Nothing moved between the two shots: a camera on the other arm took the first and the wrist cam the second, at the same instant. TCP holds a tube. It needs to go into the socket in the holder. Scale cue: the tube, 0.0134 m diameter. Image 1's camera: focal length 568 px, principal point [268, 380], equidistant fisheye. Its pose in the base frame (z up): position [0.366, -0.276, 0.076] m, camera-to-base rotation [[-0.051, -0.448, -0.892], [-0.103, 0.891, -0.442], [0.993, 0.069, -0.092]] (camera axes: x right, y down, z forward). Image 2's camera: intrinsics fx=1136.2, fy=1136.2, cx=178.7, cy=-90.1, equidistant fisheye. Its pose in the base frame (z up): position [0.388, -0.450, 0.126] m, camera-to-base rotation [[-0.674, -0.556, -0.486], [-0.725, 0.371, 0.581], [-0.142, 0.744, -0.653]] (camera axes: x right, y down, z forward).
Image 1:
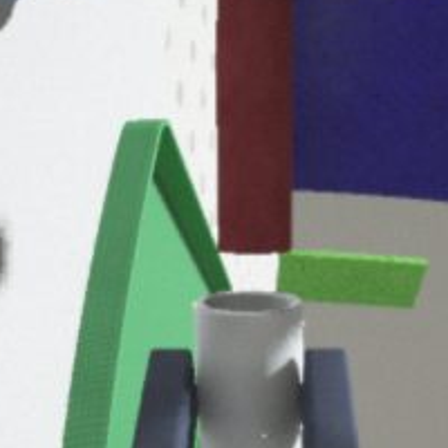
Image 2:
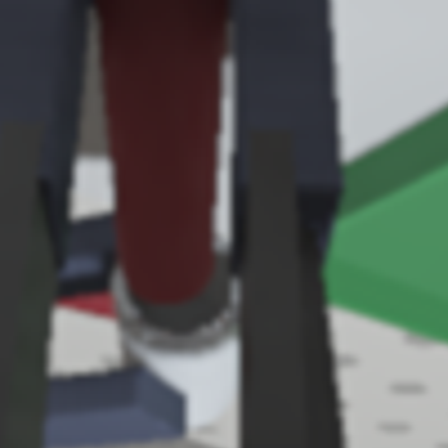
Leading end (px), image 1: [254, 250]
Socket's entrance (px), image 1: [248, 300]
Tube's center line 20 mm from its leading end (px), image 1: [254, 139]
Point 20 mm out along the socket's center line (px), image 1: [247, 193]
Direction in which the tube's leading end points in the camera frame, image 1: [0.00, 0.94, 0.35]
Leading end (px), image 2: [166, 262]
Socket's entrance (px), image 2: [181, 283]
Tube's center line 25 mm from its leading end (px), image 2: [165, 174]
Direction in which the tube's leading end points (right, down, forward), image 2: [0.00, 0.68, 0.73]
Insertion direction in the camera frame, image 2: [0.00, 0.68, 0.73]
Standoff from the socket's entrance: 10 mm
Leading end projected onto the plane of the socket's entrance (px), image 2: [167, 290]
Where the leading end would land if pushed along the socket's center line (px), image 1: [254, 303]

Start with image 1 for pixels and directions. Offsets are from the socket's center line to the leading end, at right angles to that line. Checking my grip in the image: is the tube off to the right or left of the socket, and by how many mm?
Right, 1 mm

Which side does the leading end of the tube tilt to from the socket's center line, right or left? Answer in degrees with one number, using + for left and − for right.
0.0

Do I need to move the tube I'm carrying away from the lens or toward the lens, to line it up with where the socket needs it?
I need to move it away from the lens.

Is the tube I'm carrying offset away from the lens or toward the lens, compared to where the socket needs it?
It's offset toward the lens.
